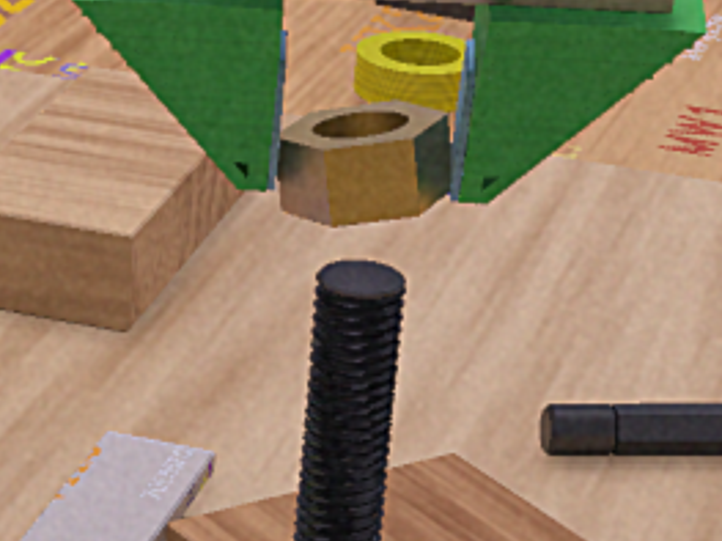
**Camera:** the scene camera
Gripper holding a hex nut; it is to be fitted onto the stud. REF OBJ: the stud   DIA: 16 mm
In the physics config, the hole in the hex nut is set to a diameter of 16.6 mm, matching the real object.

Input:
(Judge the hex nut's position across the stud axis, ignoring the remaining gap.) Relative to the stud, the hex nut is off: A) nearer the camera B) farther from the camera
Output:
A

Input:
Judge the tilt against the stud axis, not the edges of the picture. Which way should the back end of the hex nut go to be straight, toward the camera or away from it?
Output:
Toward the camera, by 4.9°.

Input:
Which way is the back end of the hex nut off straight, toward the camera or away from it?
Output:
Away from the camera, by 4.9°.

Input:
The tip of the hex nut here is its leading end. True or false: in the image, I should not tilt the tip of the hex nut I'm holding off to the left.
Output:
False
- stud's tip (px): [361, 275]
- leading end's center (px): [368, 201]
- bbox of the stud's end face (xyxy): [319, 259, 403, 292]
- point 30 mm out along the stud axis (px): [376, 112]
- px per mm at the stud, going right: 5.8
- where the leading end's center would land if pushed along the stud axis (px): [360, 283]
